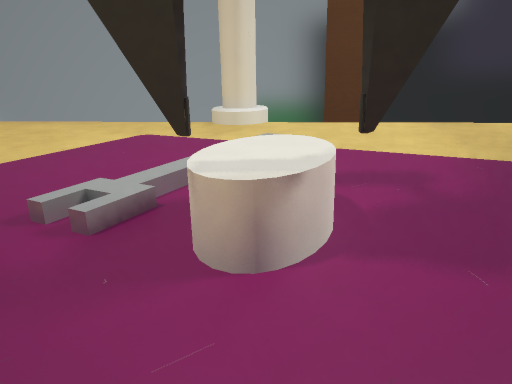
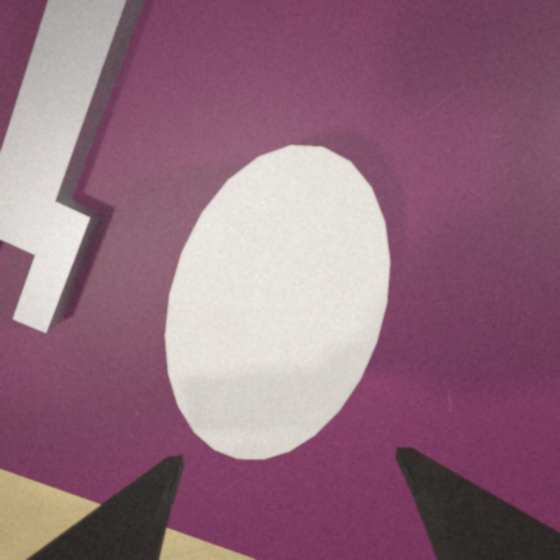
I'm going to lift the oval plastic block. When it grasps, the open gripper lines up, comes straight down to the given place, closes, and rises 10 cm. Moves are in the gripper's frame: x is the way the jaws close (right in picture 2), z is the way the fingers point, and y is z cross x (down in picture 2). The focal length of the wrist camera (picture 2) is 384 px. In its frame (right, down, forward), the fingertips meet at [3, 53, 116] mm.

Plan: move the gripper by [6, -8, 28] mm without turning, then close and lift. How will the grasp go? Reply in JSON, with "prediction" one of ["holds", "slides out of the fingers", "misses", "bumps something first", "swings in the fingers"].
{"prediction": "bumps something first"}

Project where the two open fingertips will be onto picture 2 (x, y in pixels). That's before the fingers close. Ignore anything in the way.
[215, 386] and [389, 380]

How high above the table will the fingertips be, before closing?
24 mm
